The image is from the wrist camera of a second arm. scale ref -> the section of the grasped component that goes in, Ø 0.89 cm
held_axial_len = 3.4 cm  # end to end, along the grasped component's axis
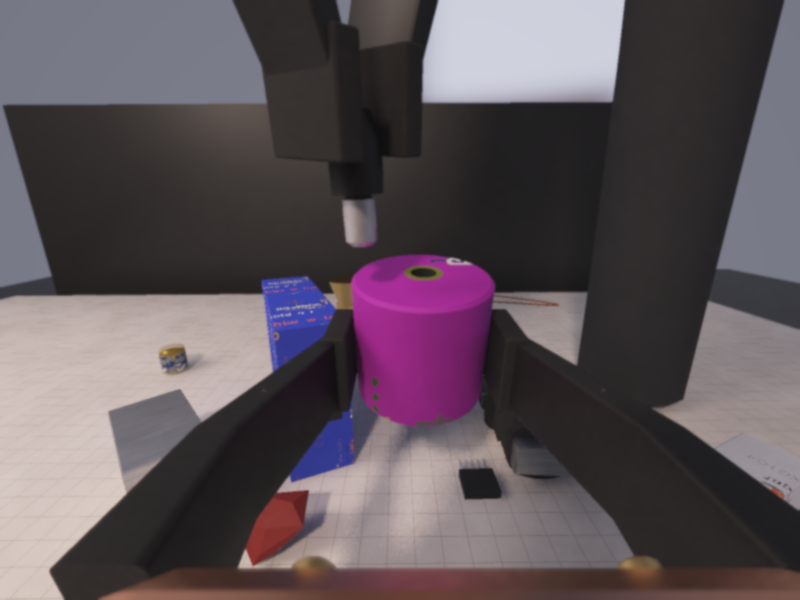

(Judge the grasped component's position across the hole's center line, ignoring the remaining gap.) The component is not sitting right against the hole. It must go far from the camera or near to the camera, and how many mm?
Far from the camera, by 17 mm.

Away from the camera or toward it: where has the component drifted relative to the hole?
Toward it

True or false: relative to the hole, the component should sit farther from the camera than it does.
True

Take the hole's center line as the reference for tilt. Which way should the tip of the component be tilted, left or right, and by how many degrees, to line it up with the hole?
Left, 2.3 degrees

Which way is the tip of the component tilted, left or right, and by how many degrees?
Right, 2.3 degrees

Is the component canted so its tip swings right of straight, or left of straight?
Right

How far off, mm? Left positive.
19 mm

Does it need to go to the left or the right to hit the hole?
right

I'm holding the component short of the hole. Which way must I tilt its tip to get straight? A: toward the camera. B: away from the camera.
B

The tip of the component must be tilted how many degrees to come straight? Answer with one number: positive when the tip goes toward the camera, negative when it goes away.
-5.4°
